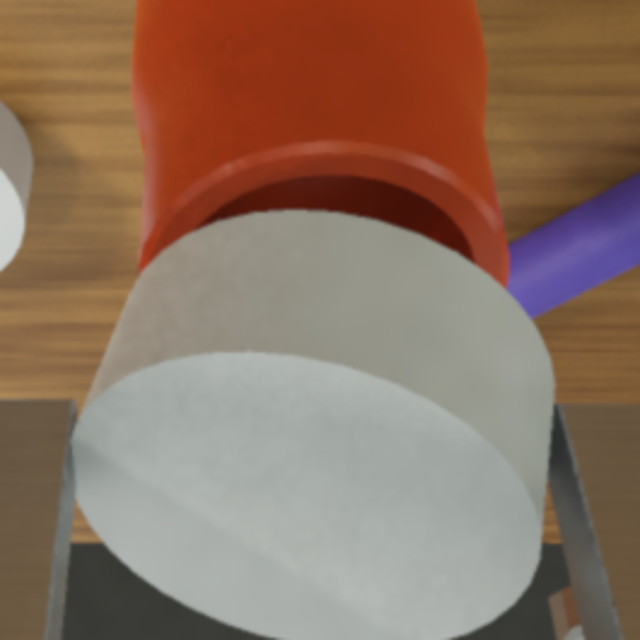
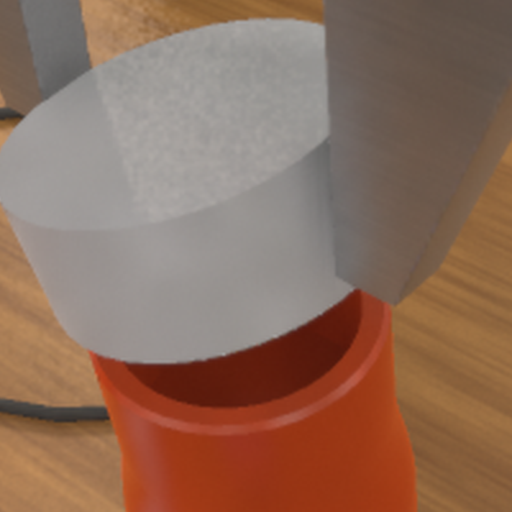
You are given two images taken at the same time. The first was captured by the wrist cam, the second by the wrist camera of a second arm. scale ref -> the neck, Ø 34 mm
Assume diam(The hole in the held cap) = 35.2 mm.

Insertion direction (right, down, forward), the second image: [0.08, 0.59, 0.81]
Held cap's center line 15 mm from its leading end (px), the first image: (297, 512)
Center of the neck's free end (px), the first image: (323, 290)
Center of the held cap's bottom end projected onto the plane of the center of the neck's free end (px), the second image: (237, 315)

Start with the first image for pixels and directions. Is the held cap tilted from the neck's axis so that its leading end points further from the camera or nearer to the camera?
Further

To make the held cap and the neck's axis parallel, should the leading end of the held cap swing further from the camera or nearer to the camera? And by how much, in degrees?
Nearer, 2°

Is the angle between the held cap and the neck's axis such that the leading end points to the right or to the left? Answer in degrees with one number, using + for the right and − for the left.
13

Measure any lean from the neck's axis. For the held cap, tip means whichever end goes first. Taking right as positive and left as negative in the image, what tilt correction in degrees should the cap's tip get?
-13°
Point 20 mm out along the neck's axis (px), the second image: (210, 169)

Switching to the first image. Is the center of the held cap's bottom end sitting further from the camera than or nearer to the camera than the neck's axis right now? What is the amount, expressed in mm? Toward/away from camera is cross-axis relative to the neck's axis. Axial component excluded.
Further, 0.3 mm
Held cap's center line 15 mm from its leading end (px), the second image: (177, 120)
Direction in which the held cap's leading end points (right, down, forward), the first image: [0.24, -0.70, 0.67]
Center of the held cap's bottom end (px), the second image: (224, 248)
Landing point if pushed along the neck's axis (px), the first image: (325, 292)
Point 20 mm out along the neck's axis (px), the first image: (336, 466)
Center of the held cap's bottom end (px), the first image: (331, 374)
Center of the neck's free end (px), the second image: (237, 312)
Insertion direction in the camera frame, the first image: [0.00, -0.73, 0.68]

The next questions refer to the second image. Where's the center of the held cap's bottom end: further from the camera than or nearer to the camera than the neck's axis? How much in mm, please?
Nearer, 0.4 mm
